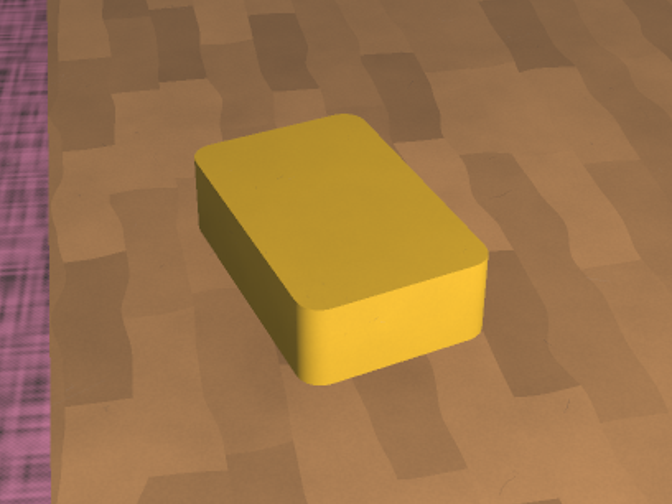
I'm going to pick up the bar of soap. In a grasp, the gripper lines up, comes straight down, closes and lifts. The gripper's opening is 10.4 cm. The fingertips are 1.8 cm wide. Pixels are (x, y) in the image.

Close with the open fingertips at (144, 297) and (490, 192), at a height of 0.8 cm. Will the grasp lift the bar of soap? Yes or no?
Yes
